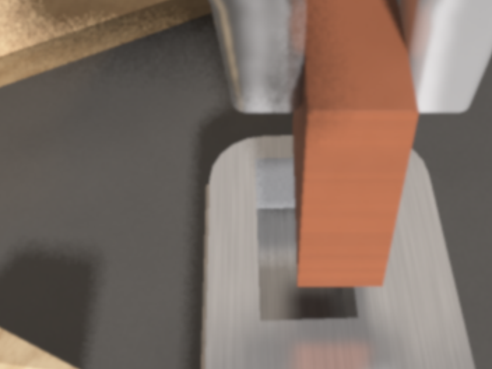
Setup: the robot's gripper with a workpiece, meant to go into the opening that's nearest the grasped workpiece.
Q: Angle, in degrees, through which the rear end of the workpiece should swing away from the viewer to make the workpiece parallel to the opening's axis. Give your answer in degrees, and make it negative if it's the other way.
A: 1
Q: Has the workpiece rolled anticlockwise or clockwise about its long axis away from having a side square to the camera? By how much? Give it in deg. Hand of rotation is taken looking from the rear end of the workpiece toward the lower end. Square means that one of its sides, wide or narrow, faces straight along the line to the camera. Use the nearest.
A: 9° anticlockwise
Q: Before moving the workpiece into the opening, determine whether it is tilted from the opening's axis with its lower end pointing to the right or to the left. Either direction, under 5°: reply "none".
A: none
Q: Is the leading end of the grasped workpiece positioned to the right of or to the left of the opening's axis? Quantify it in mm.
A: 5 mm right
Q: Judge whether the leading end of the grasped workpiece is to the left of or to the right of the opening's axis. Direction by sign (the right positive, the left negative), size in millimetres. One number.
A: 5
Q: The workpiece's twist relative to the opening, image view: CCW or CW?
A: CW
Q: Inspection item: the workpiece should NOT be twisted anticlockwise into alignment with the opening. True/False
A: False
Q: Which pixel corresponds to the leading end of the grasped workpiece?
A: [333, 203]
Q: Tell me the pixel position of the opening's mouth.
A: [302, 231]
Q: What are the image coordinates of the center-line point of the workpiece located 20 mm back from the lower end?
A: [343, 116]
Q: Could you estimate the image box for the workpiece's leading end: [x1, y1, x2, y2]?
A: [292, 133, 382, 286]
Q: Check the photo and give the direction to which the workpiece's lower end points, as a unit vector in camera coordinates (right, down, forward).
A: [0.00, 0.72, 0.70]
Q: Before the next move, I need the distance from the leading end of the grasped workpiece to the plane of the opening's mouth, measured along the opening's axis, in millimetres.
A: 9
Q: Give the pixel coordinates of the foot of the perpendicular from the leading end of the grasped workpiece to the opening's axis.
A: [303, 198]
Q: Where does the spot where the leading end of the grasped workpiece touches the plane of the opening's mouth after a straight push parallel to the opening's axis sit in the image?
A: [330, 235]
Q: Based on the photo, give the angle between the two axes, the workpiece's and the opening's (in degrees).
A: 1
